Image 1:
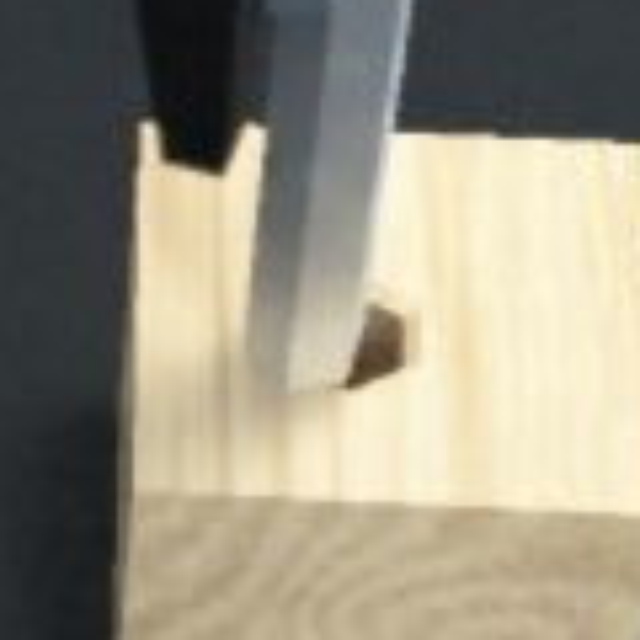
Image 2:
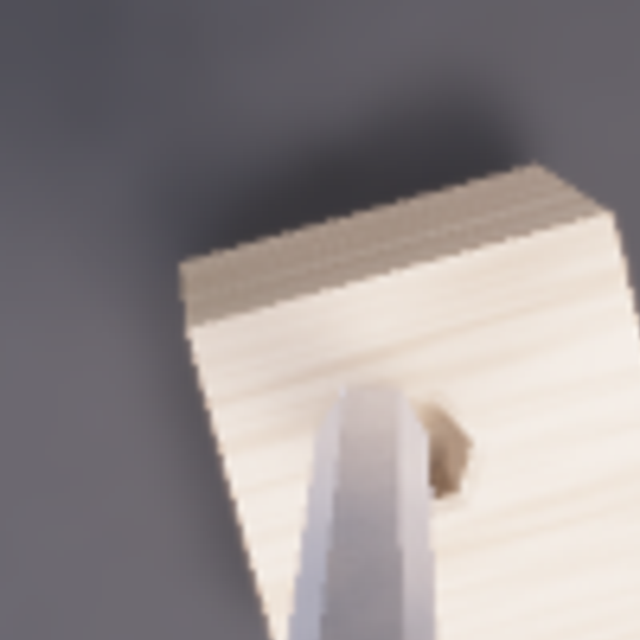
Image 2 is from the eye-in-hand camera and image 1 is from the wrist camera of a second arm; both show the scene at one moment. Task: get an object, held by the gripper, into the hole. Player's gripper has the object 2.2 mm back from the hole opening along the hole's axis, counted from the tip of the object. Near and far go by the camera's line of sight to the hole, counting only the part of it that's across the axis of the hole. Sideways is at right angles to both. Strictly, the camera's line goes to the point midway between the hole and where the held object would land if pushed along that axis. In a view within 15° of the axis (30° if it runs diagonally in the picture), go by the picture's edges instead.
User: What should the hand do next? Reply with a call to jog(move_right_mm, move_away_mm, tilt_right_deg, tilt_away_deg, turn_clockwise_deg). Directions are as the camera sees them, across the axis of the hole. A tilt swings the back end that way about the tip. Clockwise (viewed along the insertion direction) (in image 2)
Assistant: jog(2.9, 4.6, 6, 2, -16)
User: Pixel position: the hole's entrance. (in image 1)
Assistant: (349, 330)
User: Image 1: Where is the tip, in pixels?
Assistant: (302, 346)
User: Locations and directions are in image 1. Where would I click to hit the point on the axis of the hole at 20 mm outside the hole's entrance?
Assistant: (373, 163)
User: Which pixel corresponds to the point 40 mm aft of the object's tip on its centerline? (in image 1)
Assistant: (340, 41)
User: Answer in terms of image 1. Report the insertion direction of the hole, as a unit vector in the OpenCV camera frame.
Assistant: [0.00, 0.66, 0.75]
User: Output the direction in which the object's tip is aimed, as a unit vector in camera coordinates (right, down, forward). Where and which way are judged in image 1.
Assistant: [0.02, 0.57, 0.82]
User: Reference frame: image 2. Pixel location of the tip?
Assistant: (371, 432)
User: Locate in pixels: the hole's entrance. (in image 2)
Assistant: (420, 458)
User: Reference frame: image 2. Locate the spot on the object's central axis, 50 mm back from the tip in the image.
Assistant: (363, 615)
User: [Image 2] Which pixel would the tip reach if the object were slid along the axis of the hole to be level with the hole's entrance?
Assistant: (369, 427)
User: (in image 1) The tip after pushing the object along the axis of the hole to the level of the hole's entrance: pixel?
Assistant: (299, 363)
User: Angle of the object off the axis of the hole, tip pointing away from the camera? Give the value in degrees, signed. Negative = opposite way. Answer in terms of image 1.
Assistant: 7
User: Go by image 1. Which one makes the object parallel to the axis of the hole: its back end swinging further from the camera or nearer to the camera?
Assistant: Further
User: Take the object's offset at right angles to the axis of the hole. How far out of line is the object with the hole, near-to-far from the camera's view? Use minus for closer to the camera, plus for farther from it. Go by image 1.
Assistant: -4 mm
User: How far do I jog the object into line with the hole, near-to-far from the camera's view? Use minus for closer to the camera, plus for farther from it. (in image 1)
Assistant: +4 mm
